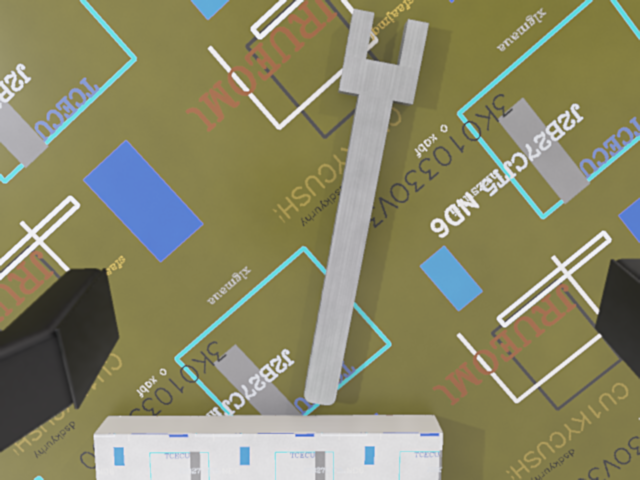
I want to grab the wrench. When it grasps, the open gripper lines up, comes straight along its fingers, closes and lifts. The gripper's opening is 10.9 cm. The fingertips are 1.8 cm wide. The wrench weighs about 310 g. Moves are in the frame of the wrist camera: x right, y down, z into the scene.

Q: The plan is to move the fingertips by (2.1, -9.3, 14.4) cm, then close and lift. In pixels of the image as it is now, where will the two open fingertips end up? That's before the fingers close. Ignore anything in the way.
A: (270, 80) and (490, 77)

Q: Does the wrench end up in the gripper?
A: No.

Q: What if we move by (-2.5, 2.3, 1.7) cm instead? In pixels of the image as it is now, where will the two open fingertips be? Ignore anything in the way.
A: (41, 384) and (468, 375)

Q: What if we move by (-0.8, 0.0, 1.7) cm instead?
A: (109, 295) and (536, 287)

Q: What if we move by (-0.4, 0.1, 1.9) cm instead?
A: (125, 298) and (547, 290)

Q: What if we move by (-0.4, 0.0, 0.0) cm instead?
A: (96, 303) and (584, 294)

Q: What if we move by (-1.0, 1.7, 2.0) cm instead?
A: (102, 358) and (522, 350)

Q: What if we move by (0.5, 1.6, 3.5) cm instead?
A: (179, 345) and (556, 338)
